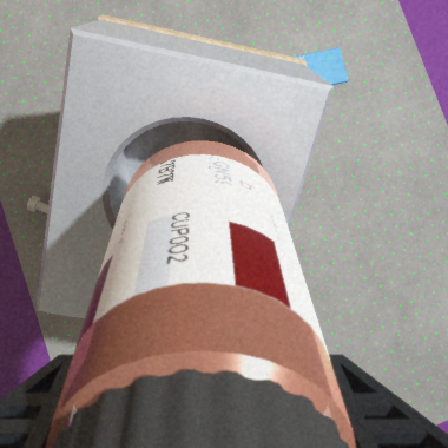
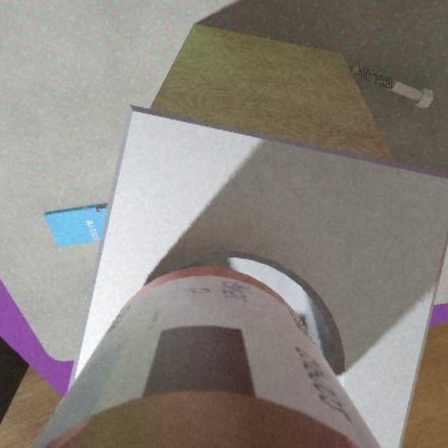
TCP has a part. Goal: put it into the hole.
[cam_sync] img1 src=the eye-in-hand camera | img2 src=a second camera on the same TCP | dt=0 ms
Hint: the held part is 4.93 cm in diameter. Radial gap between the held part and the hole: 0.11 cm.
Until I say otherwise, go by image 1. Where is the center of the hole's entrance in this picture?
[185, 197]
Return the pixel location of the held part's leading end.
[200, 210]
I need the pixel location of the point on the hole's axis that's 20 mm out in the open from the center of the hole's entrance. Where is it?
[183, 225]
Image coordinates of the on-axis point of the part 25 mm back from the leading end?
[200, 255]
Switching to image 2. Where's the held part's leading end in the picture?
[207, 373]
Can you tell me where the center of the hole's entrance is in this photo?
[228, 365]
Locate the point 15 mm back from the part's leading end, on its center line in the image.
[207, 403]
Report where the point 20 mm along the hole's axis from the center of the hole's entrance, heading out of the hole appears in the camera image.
[232, 408]
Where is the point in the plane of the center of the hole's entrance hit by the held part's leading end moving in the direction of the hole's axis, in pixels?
[207, 359]
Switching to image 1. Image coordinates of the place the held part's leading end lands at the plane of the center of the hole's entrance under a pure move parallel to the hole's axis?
[200, 200]
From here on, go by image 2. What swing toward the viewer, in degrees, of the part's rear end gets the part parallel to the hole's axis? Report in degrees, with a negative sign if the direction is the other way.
-4
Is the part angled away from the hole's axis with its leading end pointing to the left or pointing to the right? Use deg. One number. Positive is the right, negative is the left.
0
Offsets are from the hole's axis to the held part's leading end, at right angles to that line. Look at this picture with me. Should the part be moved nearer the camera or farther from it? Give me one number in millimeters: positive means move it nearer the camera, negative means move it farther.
-1 mm
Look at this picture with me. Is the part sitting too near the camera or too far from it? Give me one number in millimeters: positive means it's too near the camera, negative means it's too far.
+1 mm
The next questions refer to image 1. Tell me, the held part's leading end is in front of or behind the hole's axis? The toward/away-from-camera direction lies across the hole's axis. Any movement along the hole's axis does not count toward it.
behind
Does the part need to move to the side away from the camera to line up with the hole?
No
